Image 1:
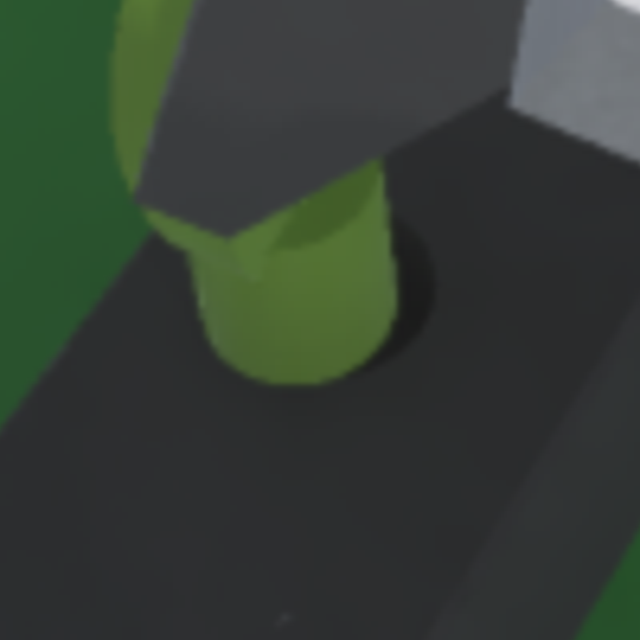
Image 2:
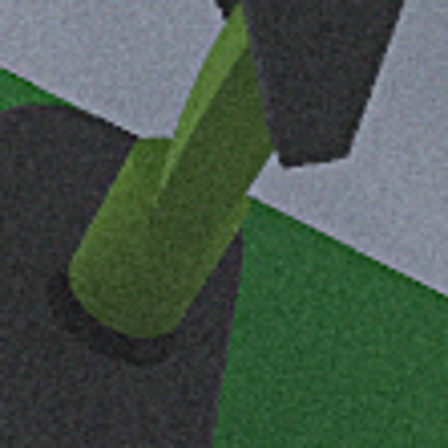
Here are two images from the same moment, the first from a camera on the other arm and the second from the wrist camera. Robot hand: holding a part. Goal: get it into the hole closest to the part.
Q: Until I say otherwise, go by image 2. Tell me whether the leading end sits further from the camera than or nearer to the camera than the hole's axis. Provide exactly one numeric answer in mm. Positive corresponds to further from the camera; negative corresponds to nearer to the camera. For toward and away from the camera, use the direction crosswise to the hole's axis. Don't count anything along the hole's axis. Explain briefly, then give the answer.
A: Image 2: leading end at (123, 294), hole at (112, 312)
Image 1: leading end at (299, 307), hole at (327, 286)
Let g be the gap along the axis, d the offset away from image 2's camera, and s the offset to the right in image 2
s ≈ 0.0 mm
In image 2 it looks 2.0 mm out along the axis: 0.81 g + 0.59 d = 2.0
In image 1 it looks -1.0 mm out along the axis: 0.57 g - 0.56 d + 0.6 s = -1.0
Solving: g = 0.7 mm, d = 2.5 mm
=> 2.5
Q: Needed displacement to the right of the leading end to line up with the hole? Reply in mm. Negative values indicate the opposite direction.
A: 0.0
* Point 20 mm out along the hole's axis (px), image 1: (297, 83)
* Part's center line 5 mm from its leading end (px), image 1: (292, 260)
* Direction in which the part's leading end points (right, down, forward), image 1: [0.03, 0.59, 0.81]
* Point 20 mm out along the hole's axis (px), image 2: (209, 148)
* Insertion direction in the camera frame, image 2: [-0.43, 0.66, 0.61]
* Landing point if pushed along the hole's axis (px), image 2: (120, 299)
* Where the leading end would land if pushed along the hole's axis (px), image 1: (301, 313)
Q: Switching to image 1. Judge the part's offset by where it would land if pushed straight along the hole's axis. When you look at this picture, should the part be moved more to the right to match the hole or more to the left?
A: right
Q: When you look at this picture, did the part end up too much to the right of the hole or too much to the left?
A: left
